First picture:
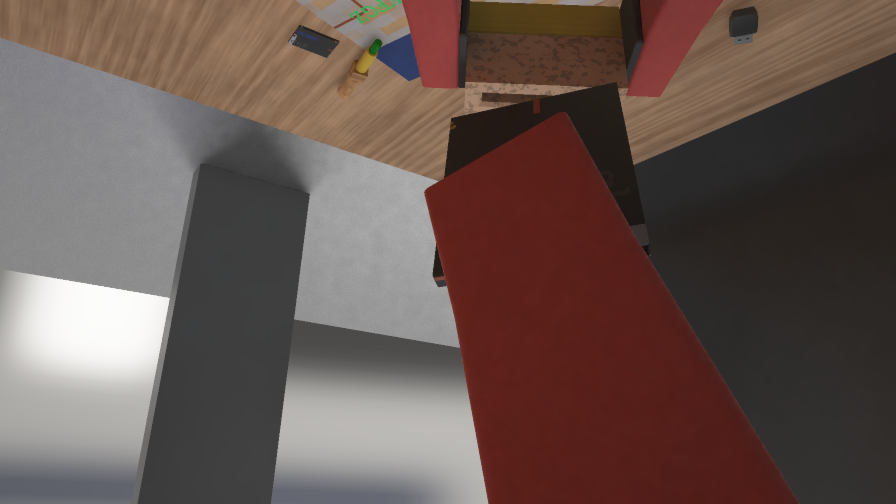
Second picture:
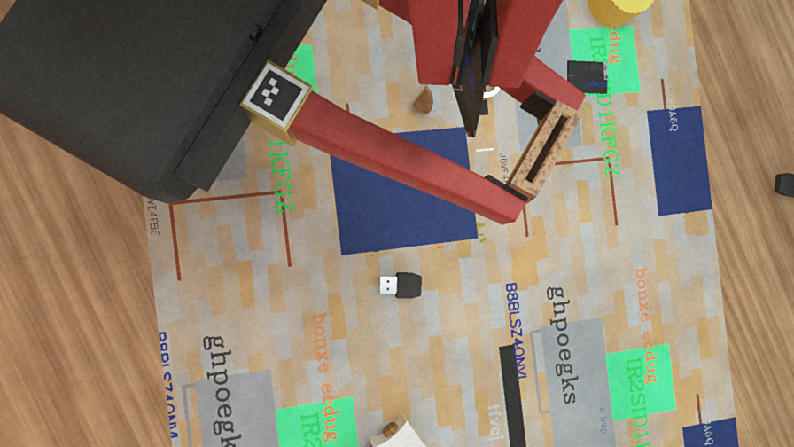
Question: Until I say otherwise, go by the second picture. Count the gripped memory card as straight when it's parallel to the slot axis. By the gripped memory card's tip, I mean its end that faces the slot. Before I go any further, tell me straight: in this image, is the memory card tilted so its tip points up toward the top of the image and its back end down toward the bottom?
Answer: No
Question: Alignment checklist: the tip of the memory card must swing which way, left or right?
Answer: left
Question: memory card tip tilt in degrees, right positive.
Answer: 12.2
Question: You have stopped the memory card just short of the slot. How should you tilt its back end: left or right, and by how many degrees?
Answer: Right, 12.2°
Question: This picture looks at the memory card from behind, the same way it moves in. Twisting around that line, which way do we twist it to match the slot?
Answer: Clockwise.
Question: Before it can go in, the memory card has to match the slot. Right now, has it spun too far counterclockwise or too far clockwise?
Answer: counterclockwise
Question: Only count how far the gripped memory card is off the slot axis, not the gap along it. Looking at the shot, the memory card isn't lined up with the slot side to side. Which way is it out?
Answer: Left
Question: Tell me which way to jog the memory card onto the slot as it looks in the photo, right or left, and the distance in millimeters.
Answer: Right, 24.5 millimeters
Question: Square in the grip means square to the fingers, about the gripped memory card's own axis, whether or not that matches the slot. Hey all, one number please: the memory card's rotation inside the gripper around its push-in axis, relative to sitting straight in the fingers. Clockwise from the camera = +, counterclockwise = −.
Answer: 10.6°
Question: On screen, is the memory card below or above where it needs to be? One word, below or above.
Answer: above
